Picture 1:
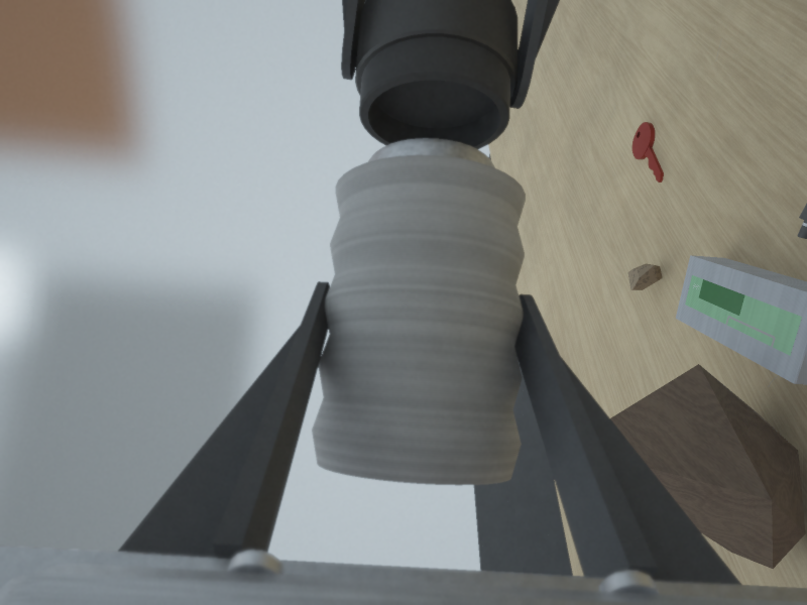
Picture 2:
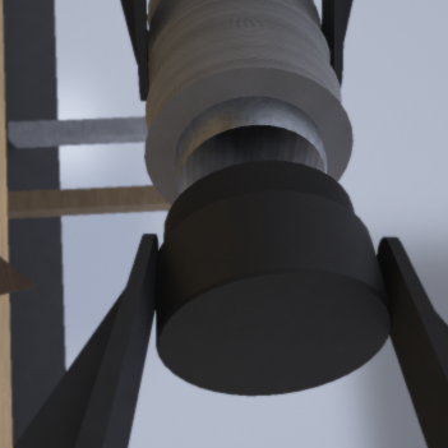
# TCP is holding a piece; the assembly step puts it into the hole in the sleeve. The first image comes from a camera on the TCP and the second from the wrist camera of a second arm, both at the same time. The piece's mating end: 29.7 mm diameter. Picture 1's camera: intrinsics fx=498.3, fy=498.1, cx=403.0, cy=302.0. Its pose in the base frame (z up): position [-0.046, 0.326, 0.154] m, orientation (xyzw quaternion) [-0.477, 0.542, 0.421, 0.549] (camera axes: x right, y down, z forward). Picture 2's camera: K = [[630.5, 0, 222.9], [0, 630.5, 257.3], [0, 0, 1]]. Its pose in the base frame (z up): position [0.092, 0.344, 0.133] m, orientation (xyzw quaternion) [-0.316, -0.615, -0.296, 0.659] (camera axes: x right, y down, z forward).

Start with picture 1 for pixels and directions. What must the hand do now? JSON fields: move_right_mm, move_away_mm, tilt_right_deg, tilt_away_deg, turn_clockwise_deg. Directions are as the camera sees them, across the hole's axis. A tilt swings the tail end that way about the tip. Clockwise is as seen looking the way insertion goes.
{"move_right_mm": 0.0, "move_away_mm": 0.0, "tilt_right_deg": 0, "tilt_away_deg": 0, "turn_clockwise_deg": 0}
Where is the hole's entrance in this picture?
(433, 121)
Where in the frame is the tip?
(431, 170)
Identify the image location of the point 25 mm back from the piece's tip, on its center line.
(424, 277)
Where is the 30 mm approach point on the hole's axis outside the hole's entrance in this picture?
(427, 246)
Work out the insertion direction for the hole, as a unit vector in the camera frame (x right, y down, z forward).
[0.06, -0.98, 0.19]
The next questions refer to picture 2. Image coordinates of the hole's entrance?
(258, 229)
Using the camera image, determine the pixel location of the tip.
(252, 182)
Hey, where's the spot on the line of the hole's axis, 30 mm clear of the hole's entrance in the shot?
(243, 122)
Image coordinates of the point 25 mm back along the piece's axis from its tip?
(241, 101)
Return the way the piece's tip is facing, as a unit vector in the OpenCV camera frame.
[0.06, 0.78, -0.62]
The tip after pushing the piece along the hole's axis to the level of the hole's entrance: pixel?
(258, 229)
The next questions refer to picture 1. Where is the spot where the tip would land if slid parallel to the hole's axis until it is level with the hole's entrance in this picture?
(433, 121)
